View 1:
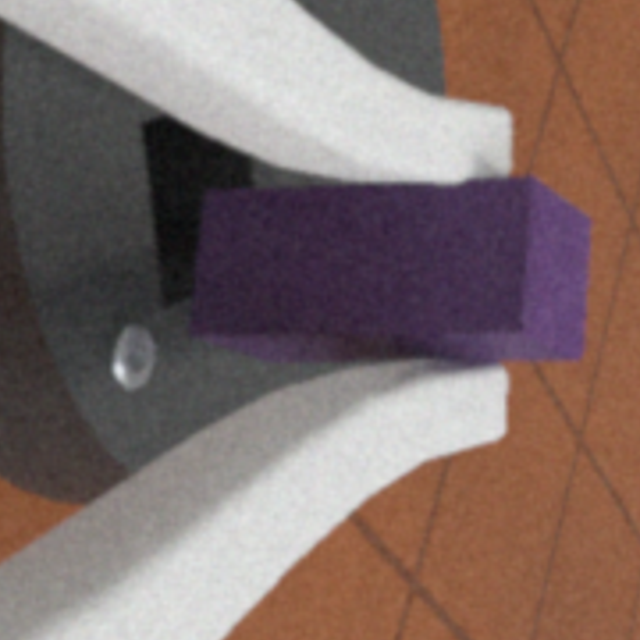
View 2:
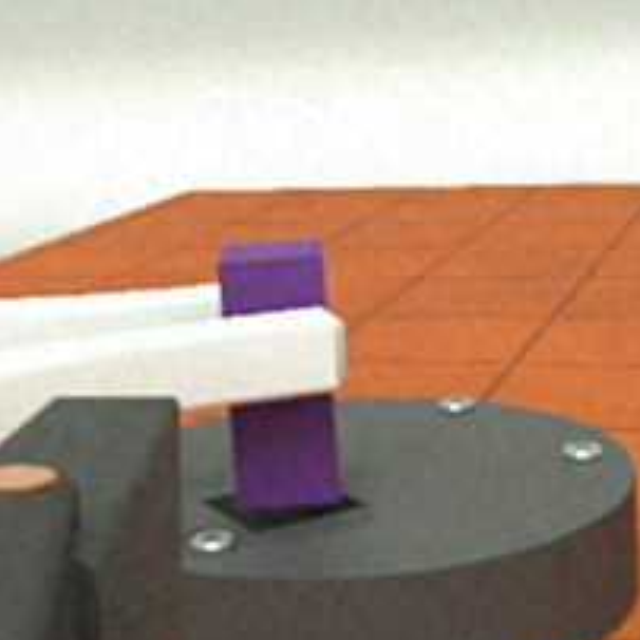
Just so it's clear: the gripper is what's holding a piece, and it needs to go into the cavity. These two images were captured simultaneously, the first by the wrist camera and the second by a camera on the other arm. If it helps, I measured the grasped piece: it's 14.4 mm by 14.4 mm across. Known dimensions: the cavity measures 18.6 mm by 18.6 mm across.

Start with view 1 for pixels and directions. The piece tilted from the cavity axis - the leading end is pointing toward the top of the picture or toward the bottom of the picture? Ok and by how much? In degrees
3° down

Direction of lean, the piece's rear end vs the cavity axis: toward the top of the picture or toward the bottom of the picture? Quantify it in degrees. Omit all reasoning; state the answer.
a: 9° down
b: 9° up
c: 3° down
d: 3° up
d

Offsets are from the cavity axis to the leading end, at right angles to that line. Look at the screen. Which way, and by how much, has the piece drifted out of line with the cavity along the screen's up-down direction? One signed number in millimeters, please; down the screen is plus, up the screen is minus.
+8.2 mm

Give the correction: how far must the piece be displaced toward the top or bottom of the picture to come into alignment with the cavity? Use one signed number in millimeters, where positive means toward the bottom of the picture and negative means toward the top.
-8.2 mm

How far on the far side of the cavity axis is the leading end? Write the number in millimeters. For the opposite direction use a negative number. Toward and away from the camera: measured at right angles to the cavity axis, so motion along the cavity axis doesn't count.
-0.6

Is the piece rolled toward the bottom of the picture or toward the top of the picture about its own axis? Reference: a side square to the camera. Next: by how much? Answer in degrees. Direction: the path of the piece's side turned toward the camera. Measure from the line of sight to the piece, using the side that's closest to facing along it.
13° up

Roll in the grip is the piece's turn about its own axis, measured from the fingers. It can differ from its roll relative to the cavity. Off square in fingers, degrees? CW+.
+14°

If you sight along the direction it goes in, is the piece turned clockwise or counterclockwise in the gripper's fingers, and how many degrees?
Clockwise, 14 degrees

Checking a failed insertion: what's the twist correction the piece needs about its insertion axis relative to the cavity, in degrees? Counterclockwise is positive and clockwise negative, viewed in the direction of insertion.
27°

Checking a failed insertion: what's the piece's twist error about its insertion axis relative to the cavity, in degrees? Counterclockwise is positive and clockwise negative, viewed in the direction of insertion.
-27°
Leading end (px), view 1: (231, 278)
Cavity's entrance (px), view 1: (205, 196)
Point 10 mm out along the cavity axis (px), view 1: (290, 197)
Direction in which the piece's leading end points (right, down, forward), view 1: [-0.93, 0.04, 0.37]
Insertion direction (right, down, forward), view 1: [-0.93, -0.01, 0.37]
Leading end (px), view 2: (289, 496)
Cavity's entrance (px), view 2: (282, 503)
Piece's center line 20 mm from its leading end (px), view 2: (278, 358)
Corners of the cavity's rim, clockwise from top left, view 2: (198, 500), (308, 475), (368, 506), (254, 534)
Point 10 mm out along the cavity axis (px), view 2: (277, 438)
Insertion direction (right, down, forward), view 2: [0.06, 0.98, 0.19]
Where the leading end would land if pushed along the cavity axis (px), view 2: (291, 521)
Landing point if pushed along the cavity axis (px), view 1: (199, 277)
